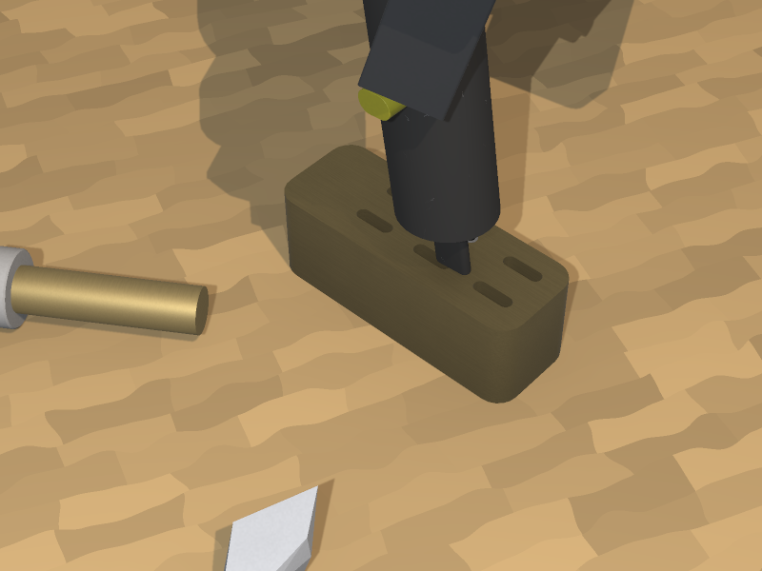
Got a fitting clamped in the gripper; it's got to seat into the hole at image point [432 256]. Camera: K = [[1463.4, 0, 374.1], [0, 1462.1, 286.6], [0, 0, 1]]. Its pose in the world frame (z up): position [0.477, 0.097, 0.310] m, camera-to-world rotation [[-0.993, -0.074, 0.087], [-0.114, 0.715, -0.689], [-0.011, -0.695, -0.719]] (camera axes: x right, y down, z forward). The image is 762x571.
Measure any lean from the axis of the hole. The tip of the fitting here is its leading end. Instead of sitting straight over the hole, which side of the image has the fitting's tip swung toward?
Right

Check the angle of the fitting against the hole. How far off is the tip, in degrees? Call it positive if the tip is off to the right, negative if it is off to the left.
+7°

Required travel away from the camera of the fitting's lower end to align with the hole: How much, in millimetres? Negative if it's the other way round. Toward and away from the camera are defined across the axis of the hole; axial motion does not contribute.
4

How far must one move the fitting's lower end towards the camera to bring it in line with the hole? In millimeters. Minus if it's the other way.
-4

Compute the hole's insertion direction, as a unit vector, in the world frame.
[0.00, 0.00, -1.00]

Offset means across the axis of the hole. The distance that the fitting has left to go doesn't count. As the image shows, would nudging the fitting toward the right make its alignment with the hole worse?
Yes

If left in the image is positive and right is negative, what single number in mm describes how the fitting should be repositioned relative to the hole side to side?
+6 mm

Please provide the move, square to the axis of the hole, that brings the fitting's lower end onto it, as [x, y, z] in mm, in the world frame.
[6.1, -4.1, 0.0]

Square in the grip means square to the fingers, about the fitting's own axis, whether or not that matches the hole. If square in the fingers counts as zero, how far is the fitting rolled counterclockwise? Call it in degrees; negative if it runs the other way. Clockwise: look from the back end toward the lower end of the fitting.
-29

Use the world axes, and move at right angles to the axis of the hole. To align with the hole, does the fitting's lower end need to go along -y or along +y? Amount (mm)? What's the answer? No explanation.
-y, 4 mm

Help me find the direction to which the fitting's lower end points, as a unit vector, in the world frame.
[-0.12, 0.04, -0.99]

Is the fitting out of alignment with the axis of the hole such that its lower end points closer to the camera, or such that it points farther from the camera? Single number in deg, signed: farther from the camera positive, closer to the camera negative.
-3
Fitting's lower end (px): [453, 265]
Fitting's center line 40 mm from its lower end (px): [439, 147]
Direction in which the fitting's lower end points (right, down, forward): [0.12, 0.73, 0.67]
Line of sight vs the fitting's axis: 48°
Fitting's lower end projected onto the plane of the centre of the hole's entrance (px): [453, 268]
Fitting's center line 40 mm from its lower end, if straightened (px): [458, 152]
